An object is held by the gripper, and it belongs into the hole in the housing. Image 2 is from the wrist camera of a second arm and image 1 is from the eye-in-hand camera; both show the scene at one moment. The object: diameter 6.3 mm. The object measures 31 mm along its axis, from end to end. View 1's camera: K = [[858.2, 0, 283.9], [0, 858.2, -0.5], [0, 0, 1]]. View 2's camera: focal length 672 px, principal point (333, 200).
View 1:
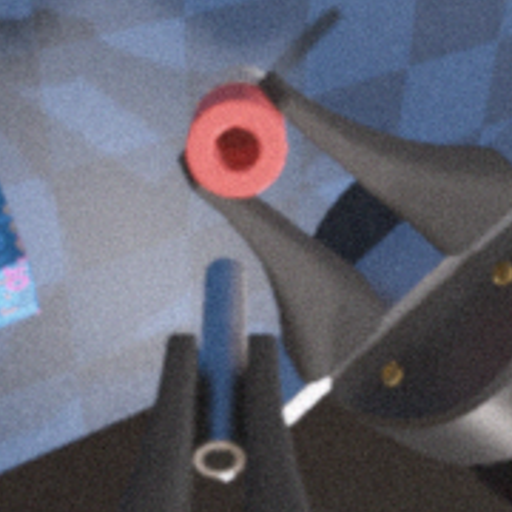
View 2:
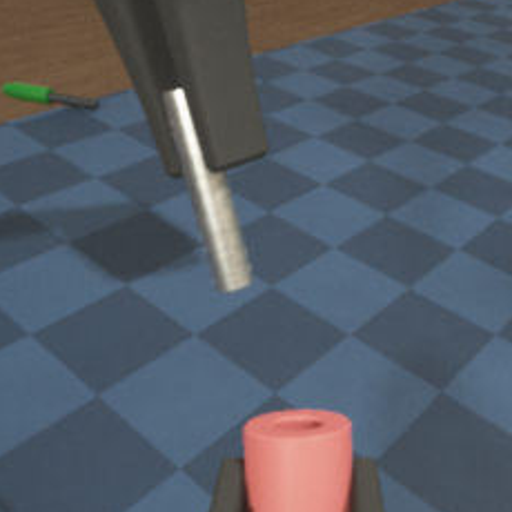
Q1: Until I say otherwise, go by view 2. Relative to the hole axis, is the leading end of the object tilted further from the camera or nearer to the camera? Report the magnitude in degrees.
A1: further, 12 deg
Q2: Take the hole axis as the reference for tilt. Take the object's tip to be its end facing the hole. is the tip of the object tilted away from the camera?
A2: yes
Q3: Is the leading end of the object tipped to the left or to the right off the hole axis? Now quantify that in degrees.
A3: right, 13 deg
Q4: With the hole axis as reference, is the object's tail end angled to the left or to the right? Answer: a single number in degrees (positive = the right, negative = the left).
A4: -13
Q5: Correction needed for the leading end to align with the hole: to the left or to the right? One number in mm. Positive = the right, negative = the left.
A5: 9.6
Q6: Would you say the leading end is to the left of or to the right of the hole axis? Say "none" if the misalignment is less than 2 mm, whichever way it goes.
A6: left
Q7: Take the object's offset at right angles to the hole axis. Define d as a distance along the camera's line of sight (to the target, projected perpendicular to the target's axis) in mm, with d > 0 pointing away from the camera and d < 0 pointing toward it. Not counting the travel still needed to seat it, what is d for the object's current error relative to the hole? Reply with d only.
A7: -7.1
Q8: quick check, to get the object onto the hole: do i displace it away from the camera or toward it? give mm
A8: away from the camera, 7.1 mm
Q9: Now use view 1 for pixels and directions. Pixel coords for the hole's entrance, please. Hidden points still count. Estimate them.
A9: (235, 149)
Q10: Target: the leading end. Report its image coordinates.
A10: (225, 273)
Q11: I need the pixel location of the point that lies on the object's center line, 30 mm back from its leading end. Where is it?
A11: (219, 450)
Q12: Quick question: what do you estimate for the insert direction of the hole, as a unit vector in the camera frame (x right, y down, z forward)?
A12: [-0.03, -0.14, 0.99]
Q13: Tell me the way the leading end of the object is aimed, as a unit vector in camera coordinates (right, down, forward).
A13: [-0.04, -0.43, 0.90]
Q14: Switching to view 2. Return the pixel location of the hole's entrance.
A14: (297, 422)
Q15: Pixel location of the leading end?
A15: (234, 284)
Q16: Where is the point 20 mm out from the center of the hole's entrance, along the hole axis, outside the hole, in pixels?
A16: (294, 302)
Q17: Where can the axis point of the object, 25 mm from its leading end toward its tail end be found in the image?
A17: (193, 129)
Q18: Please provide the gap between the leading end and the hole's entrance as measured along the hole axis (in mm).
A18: 23.9 mm
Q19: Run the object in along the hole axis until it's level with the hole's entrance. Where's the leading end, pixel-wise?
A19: (237, 438)
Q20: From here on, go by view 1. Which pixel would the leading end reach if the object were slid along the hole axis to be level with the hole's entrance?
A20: (229, 213)
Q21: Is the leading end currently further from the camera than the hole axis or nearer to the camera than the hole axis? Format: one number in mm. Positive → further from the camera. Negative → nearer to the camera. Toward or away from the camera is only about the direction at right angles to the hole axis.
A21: 12.0
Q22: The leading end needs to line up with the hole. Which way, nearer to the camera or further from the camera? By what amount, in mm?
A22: nearer, 12.0 mm
